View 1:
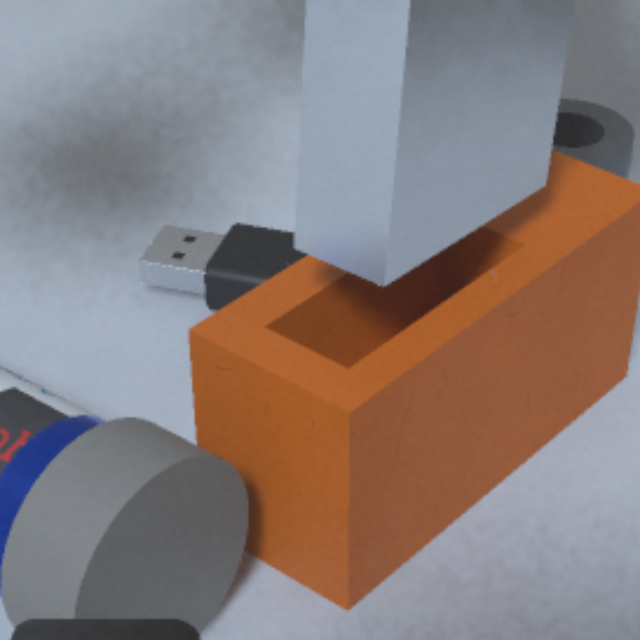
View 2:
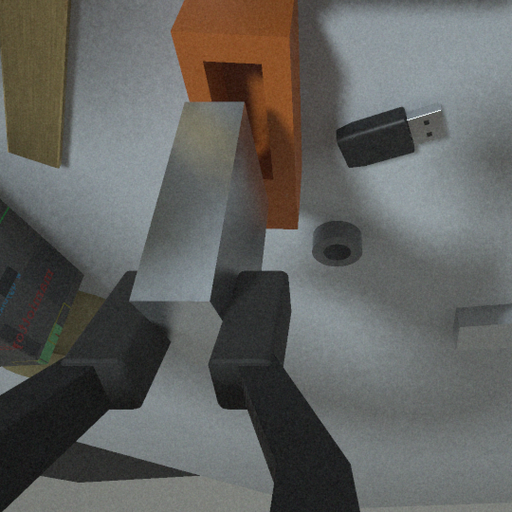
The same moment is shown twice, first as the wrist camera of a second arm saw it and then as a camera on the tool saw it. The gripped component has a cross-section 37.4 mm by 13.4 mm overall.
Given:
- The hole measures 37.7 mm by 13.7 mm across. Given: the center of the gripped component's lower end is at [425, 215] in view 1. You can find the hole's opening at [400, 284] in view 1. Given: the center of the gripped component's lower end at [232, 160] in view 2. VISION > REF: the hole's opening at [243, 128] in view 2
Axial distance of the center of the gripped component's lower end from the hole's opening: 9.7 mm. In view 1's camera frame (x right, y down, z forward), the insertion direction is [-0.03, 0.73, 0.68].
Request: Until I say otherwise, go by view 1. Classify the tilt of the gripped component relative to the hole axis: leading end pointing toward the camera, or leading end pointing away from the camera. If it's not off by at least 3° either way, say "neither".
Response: Toward

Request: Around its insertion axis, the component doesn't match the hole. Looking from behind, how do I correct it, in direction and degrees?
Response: Clockwise by 3.2°

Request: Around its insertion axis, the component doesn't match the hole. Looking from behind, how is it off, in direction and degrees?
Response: Counter-clockwise by 3.2°

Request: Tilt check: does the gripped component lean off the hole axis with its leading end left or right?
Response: Left

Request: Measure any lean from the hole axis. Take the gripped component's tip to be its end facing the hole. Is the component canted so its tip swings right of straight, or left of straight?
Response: Left

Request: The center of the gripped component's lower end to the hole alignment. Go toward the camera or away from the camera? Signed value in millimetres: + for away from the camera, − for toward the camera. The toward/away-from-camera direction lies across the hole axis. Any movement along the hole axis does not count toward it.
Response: -1.0

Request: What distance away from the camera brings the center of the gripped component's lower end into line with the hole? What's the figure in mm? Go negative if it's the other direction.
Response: -1.0

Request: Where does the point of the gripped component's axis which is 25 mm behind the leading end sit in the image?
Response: [446, 21]

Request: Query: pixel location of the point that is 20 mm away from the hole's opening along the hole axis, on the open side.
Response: [405, 144]

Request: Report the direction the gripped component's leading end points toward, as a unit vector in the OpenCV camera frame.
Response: [-0.09, 0.77, 0.63]

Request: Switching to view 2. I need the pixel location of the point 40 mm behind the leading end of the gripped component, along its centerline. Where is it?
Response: [208, 298]

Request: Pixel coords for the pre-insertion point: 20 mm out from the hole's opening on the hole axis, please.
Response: [232, 180]

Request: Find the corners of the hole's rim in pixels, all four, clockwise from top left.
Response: [202, 61], [261, 64], [273, 179], [228, 178]

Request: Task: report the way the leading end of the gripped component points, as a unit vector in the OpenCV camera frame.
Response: [0.00, -0.86, 0.51]

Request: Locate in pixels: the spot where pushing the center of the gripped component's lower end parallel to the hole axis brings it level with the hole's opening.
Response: [237, 135]

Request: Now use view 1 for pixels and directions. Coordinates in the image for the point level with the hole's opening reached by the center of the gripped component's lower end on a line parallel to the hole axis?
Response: [422, 280]

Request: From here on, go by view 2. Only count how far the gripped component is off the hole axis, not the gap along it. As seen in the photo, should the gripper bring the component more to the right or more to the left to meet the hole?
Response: It should bring it more to the right.
